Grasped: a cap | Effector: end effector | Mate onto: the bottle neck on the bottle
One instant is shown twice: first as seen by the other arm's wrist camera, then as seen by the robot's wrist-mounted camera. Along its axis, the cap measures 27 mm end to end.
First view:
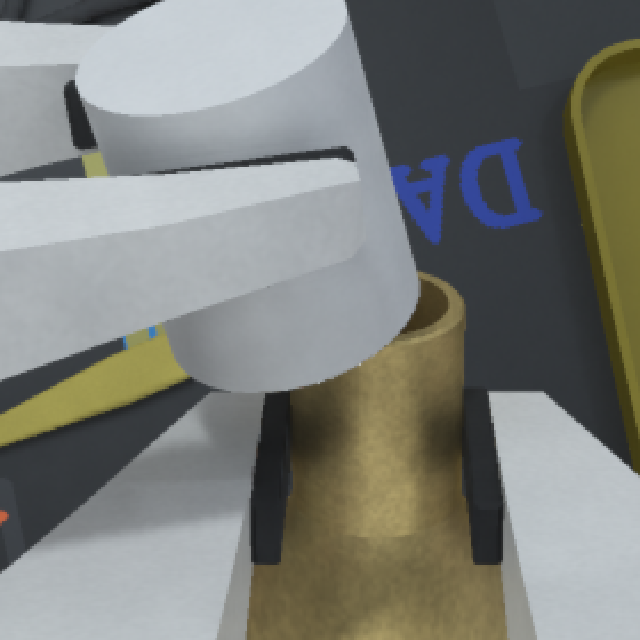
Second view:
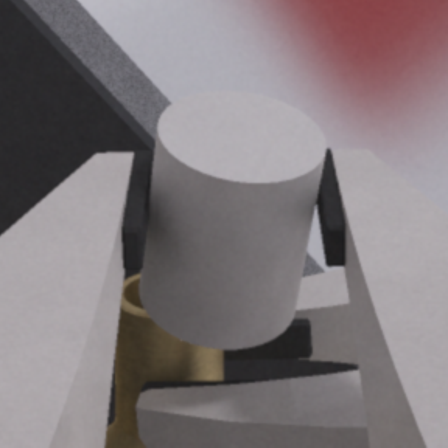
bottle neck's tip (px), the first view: (376, 302)
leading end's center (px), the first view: (295, 312)
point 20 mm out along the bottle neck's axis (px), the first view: (376, 96)
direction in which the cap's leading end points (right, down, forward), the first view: [0.23, 0.84, 0.50]
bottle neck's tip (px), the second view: (168, 291)
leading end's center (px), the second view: (217, 295)
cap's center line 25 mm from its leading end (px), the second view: (240, 146)
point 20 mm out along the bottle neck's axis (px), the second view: (166, 162)
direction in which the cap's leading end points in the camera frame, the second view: [-0.12, 0.89, 0.43]
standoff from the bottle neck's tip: 3.1 mm
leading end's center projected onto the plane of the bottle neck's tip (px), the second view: (217, 315)
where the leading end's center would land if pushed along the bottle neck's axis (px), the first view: (296, 344)
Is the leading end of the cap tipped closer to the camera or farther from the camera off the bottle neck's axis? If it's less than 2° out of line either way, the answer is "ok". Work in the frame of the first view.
farther
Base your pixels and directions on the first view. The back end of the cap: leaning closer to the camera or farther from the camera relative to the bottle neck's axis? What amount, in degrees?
closer, 9°
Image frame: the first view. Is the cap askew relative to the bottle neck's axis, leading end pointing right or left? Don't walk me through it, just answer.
right
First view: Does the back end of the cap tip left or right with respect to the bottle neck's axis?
left
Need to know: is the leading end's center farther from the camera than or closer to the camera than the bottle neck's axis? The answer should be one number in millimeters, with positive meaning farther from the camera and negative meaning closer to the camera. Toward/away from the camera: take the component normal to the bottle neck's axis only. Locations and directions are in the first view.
-7.9
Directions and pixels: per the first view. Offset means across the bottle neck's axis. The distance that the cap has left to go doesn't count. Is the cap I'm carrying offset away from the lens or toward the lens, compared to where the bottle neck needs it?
It's offset toward the lens.
